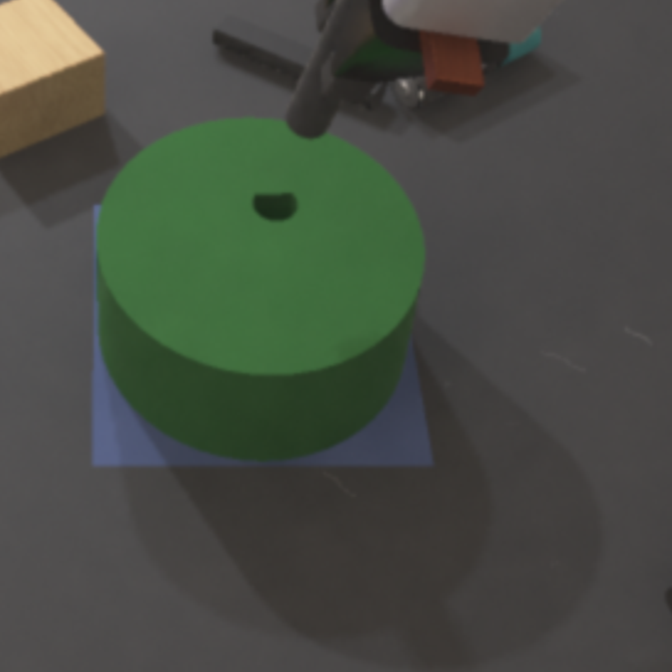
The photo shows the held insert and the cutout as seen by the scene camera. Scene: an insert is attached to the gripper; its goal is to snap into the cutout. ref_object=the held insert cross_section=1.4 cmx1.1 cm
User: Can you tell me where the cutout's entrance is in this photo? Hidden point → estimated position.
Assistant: (275, 203)
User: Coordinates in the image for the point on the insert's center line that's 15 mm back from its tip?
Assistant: (319, 93)
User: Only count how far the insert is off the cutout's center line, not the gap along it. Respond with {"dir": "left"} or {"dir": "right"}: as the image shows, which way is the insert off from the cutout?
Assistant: {"dir": "right"}
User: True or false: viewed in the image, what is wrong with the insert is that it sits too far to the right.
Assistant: True
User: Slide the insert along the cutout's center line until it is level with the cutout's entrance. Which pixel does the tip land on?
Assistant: (297, 203)
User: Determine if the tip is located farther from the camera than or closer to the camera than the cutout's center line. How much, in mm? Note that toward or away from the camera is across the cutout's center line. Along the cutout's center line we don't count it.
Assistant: farther, 1 mm
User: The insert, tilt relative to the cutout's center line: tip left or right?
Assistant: left
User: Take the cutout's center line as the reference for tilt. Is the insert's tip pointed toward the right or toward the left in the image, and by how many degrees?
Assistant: Toward the left, 11°
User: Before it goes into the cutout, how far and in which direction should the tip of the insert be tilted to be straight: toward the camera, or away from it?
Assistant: 12° toward the camera
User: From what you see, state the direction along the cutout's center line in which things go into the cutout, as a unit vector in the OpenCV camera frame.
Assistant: [0.02, 0.74, 0.67]
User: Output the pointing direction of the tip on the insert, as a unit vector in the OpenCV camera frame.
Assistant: [-0.13, 0.55, 0.82]
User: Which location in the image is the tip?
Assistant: (307, 118)
